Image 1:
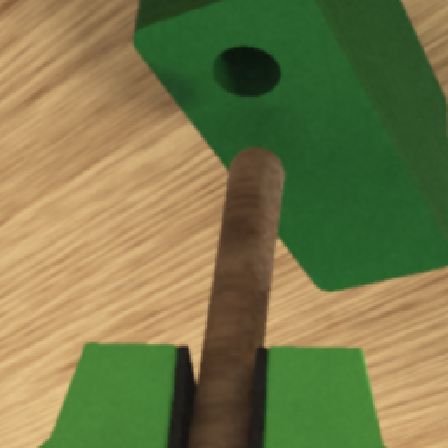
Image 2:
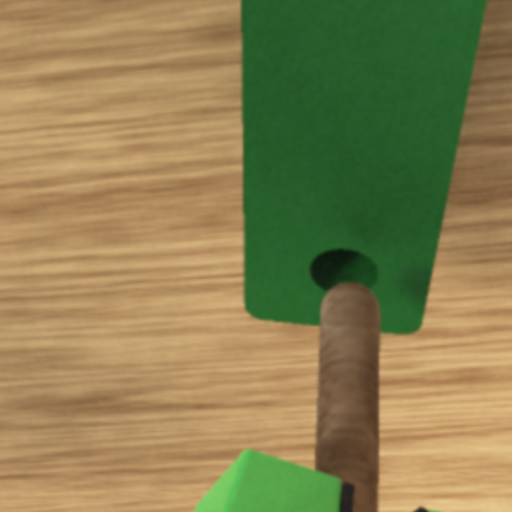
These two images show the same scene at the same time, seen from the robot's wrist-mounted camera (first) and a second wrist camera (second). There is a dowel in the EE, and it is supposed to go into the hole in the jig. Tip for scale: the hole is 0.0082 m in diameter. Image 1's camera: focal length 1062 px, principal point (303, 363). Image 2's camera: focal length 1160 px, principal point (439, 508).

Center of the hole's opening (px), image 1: (246, 72)
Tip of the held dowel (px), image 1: (259, 154)
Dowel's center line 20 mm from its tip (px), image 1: (240, 293)
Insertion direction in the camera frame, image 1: [0.04, -0.86, 0.50]
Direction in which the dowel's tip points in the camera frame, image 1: [0.08, -0.86, 0.50]
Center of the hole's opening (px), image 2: (344, 272)
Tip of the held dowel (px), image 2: (350, 289)
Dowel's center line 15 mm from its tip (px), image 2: (348, 402)
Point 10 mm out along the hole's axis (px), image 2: (338, 340)
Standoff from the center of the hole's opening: 7.5 mm
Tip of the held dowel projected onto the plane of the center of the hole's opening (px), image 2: (354, 238)
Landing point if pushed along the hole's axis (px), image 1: (262, 107)
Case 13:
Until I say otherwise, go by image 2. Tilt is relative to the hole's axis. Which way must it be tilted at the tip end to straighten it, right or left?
right
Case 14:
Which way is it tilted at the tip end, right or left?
left
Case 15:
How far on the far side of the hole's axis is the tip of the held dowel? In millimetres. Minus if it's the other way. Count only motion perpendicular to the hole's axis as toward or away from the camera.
-6.0
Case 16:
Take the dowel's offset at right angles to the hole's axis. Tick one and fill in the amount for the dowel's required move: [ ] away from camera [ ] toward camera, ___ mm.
Away from camera, 6.0 mm
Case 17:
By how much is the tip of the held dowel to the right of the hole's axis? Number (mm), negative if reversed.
0.9
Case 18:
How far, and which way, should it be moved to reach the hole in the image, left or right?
0.9 mm left
